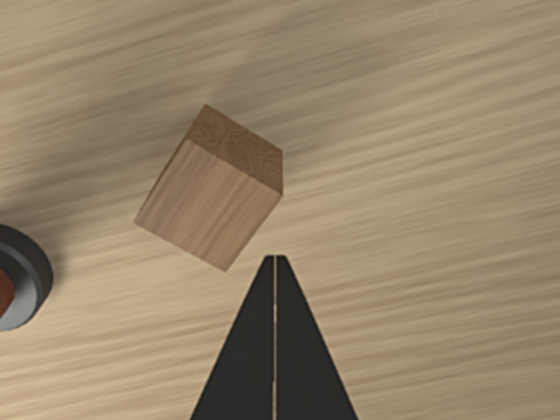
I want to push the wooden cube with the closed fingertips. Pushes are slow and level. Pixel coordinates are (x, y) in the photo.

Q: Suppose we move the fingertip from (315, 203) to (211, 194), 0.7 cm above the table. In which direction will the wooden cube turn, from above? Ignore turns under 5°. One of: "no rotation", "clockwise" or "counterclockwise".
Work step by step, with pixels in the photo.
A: In the photo, it goes mostly left.
The center of mass is at (214, 182). Projected to the push's height, it's at (219, 165).
The push's line passes below the center of mass.
Pushing left, below the center of mass, turns it clockwise.
Answer: clockwise
